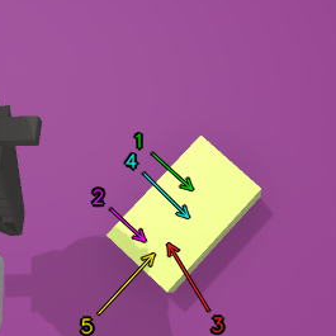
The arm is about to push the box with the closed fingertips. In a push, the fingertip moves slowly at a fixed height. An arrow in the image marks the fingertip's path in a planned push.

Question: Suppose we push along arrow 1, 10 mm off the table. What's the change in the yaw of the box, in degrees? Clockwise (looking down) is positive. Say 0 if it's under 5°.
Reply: 21
